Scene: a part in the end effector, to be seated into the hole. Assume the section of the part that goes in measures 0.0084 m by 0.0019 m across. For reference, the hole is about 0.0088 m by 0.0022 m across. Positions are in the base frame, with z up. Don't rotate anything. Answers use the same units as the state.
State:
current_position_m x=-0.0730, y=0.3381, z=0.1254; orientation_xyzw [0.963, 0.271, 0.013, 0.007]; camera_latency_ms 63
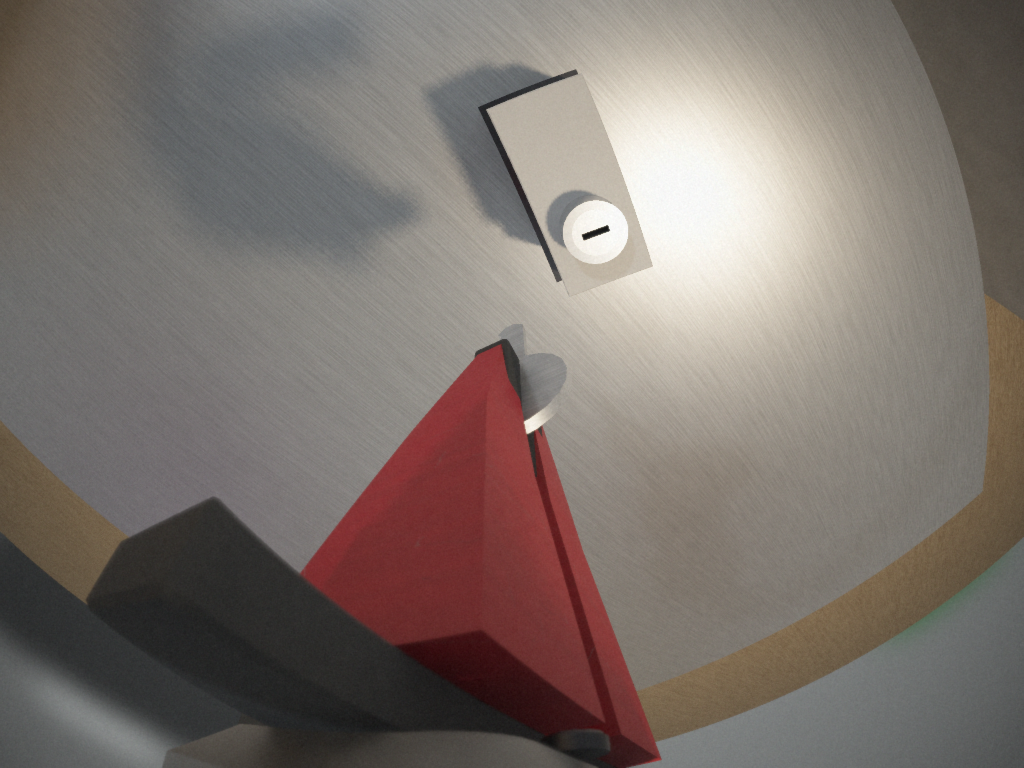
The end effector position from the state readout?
x=-0.0730, y=0.3381, z=0.1254
